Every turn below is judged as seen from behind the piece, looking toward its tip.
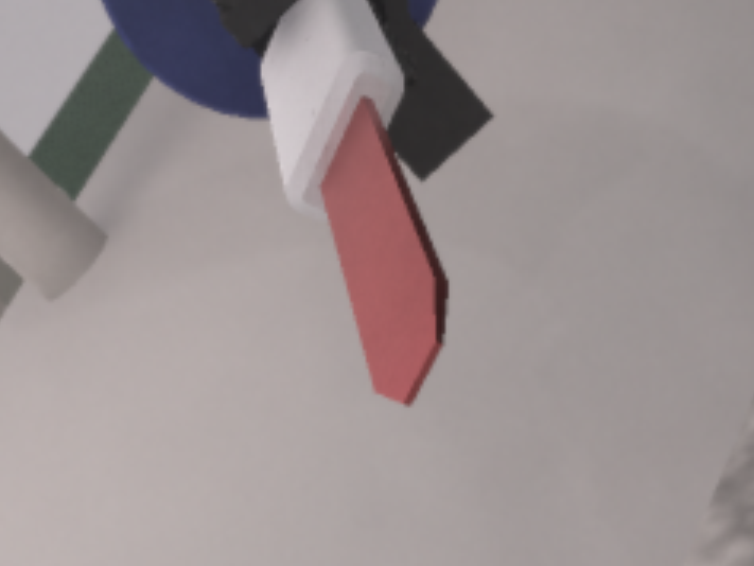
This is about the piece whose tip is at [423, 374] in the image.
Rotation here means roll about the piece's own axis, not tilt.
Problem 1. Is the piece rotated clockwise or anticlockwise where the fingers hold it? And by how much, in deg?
23° clockwise
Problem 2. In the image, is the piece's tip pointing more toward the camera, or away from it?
Toward
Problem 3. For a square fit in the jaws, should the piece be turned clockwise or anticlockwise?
Anticlockwise
